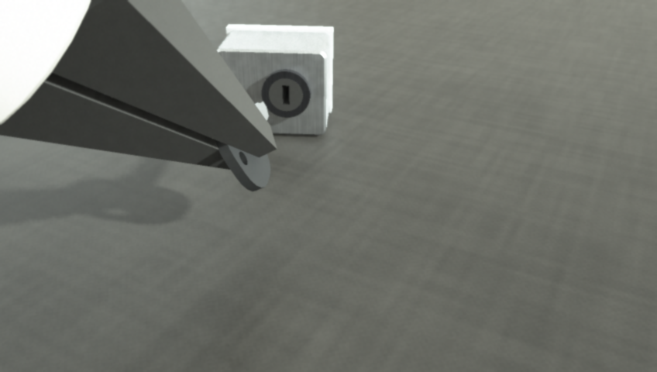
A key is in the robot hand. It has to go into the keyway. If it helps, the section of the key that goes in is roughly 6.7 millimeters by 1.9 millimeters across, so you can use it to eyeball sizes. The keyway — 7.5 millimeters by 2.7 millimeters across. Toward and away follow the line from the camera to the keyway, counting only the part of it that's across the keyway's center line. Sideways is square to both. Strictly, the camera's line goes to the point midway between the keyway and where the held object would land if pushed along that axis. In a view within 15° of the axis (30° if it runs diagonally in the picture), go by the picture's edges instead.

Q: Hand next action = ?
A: Turn the key 29° clockwise, as seen from its back end. Move the key 6.4 mm to the right and 4.7 mm away from the viewer. Then slide it straight in.
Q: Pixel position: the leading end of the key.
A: (262, 105)
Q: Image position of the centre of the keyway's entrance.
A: (285, 95)
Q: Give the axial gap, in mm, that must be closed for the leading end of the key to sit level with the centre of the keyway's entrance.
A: 27.4 mm
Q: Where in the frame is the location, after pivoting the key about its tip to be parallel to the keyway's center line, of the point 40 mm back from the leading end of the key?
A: (239, 161)
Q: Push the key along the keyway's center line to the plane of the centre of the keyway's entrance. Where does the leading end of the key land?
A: (273, 77)
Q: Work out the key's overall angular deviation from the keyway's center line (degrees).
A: 0°
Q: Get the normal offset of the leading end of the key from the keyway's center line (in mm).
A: 7.9 mm
